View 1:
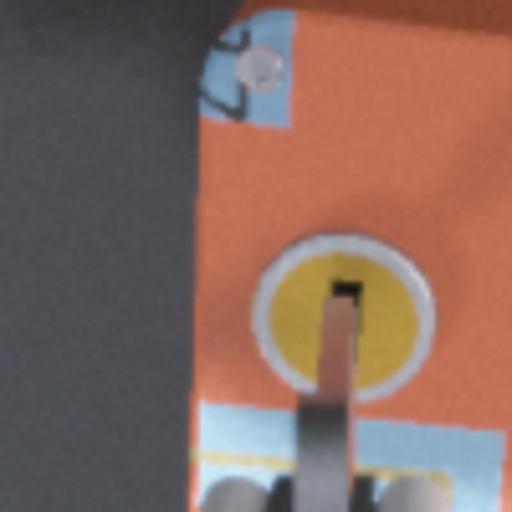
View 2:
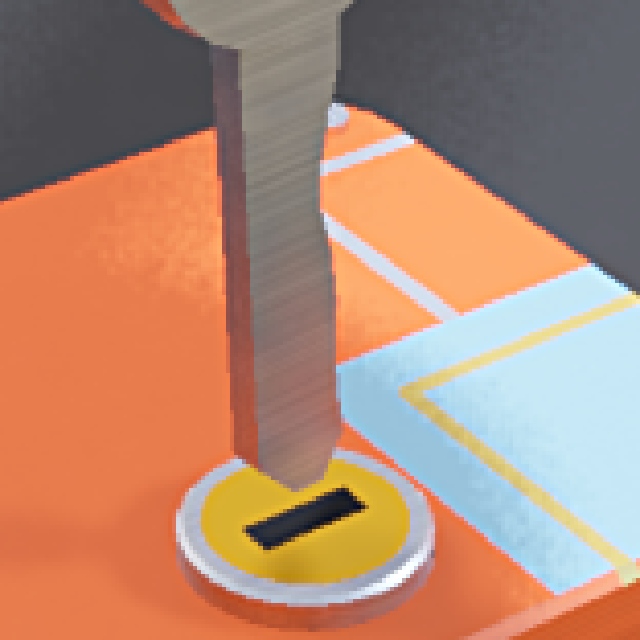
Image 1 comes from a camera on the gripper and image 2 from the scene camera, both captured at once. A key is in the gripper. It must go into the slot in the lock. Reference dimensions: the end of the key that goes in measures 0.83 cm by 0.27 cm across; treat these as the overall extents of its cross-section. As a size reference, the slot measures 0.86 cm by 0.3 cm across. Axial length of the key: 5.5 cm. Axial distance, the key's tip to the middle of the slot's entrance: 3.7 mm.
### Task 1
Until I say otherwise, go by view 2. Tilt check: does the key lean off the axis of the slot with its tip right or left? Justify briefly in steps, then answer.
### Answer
Tip at (295, 478)
30 mm back along its center line: (277, 75)
If it were straight, that would be at (298, 89)
The difference has a component of 20.9 px left
At about 15.8 px/mm, that's 20.9 / 15.8 = 1.3 mm
Its tail end leans asin(1.3 / 30) = 2° that way, so its tip points right
Final answer: right
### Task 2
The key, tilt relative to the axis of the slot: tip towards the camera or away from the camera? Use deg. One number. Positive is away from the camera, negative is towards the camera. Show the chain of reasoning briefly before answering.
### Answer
If it were straight, the key would be seen about 54° from end-on
It's seen about 57° from end-on
Its tail end leans 57 - 54 = 3° away from the camera, so its tip points towards the camera
Final answer: -3
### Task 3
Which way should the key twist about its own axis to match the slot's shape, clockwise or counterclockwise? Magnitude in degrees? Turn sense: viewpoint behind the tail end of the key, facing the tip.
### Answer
clockwise, 6 degrees
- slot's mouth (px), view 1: (344, 322)
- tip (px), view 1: (341, 328)
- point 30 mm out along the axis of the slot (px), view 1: (309, 447)
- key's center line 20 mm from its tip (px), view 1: (336, 411)
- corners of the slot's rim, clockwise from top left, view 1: (330, 278), (363, 282), (357, 365), (326, 362)
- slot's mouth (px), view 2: (305, 518)
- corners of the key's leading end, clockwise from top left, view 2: (268, 477), (296, 463), (323, 479), (295, 493)
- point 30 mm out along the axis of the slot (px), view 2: (308, 137)
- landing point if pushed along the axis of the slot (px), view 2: (295, 522)
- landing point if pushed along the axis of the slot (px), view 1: (345, 314)
